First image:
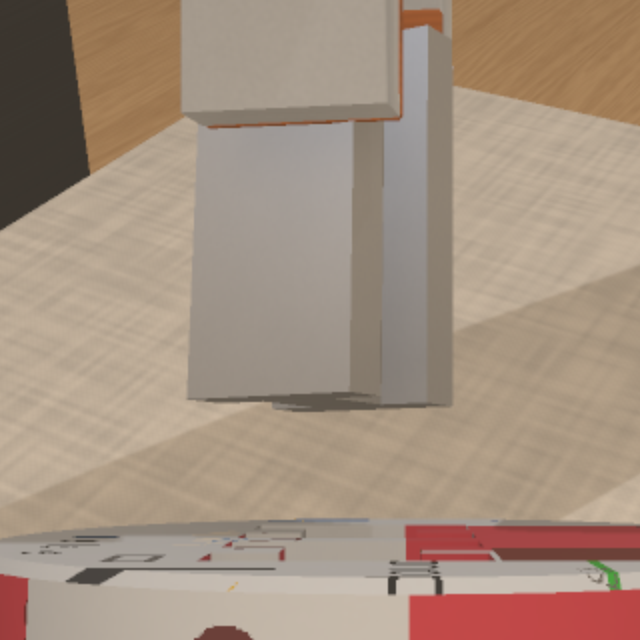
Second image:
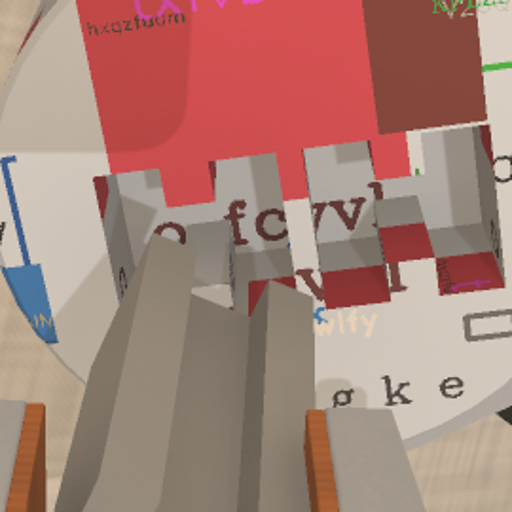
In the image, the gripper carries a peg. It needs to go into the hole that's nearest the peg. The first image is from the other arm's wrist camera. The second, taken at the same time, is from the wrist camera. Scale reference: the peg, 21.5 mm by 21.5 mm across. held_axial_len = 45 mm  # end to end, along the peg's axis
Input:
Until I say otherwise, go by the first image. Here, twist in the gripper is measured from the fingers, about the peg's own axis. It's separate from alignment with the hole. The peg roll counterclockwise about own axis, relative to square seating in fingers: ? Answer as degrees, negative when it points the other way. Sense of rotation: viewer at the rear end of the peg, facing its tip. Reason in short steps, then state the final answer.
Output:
Across its tip, its midline runs from (246, 406) to (404, 399)
Square in the fingers, that would run from (231, 403) to (416, 402)
So it's rolled about 21° clockwise
Final answer: -21

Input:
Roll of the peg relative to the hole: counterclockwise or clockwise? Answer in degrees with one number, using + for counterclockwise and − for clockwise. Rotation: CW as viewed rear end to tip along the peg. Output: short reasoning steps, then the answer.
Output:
Across its tip, its midline runs from (246, 406) to (404, 399)
Matched to the hole, that would run from (227, 402) to (418, 403)
So it's rolled about 32° clockwise
Final answer: -32

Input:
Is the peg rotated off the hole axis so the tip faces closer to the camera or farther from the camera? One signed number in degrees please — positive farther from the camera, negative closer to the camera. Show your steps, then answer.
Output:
If it were straight, the peg would be seen about 92° from end-on
It's seen about 95° from end-on
Its rear end leans 95 - 92 = 3° farther from the camera, so its tip points closer to the camera
Final answer: -3

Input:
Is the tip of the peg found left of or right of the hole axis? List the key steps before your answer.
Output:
Tip at (322, 403), hole at (360, 531)
Gap along the axis ≈ 14.1 mm
Pushed straight in, it lands at (321, 531)
Its miss has a component of 38.7 px left
Scale that way ≈ 9.0 px/mm
Offset = 38.7 / 9.0 = 4.3 mm
Final answer: Left
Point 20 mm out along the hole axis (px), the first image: (361, 350)
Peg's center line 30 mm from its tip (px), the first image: (327, 146)
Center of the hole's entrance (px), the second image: (198, 246)
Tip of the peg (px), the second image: (200, 332)
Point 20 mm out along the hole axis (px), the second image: (193, 330)
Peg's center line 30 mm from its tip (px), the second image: (178, 496)
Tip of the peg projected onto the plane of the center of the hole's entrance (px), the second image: (202, 273)

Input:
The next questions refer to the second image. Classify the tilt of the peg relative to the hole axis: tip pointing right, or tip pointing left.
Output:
Right

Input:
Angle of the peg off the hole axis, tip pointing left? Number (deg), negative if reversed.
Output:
-3

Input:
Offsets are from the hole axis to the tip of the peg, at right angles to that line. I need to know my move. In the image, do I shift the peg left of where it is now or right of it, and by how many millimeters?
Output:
Left of it, 0.8 mm

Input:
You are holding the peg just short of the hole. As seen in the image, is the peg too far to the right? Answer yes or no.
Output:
Yes
